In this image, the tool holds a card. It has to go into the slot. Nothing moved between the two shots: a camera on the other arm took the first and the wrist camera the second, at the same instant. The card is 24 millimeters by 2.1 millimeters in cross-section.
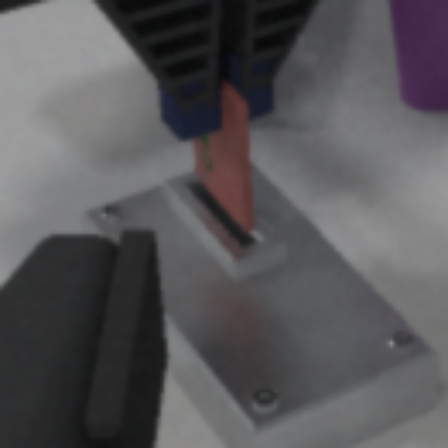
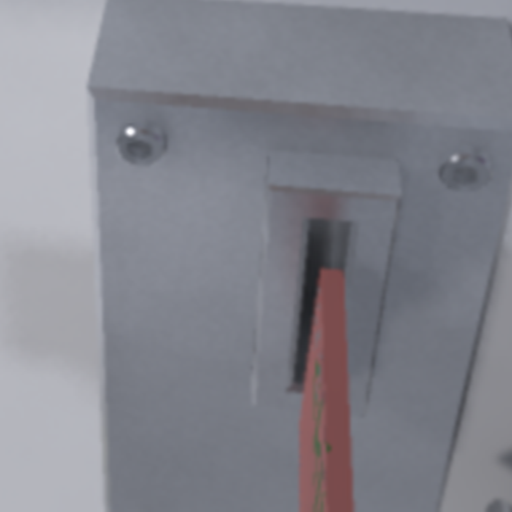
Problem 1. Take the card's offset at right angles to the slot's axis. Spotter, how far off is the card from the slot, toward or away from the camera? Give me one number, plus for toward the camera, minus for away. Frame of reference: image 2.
-1.4 mm

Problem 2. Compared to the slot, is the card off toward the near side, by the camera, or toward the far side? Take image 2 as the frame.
Toward the far side, 1.4 mm.

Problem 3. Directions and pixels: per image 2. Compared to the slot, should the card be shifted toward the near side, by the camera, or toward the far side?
Toward the near side, 1.4 mm.
